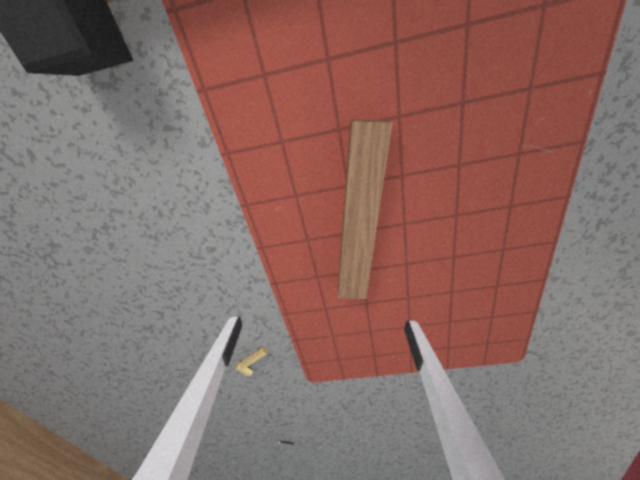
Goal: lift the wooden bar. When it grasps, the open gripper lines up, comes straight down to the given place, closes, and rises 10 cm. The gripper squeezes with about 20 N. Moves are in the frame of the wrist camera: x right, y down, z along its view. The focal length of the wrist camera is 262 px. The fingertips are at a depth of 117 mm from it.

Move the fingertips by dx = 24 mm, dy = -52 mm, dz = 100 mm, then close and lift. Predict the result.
It's held firmly, and lifts cleanly.

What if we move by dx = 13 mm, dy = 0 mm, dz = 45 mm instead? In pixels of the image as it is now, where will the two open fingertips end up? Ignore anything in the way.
(284, 298) and (402, 301)

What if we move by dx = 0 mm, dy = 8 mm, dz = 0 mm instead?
(241, 338) and (404, 342)

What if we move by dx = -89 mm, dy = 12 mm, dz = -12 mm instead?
(13, 359) and (192, 363)

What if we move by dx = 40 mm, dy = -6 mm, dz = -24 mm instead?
(332, 324) and (539, 329)

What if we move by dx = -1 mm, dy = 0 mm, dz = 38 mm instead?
(258, 301) and (382, 303)

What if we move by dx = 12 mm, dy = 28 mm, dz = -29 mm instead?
(252, 431) and (470, 437)

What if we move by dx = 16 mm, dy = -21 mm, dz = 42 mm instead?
(288, 264) and (408, 266)

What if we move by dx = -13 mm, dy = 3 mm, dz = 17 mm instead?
(226, 317) and (368, 320)
